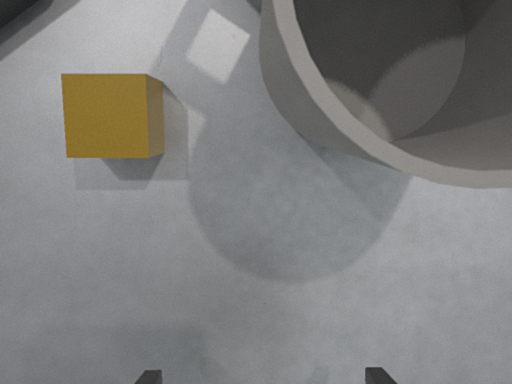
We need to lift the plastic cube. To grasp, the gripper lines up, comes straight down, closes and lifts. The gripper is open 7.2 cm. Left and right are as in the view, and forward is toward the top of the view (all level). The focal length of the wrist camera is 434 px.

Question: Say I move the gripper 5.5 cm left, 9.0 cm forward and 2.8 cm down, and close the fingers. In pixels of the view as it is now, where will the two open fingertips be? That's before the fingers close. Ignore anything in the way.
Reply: [24, 118] and [212, 117]

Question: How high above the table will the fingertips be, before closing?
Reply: 1.1 cm

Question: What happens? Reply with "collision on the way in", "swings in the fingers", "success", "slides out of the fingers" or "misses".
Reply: success

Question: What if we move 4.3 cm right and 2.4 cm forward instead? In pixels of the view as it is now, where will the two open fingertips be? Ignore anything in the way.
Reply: [284, 311] and [490, 308]
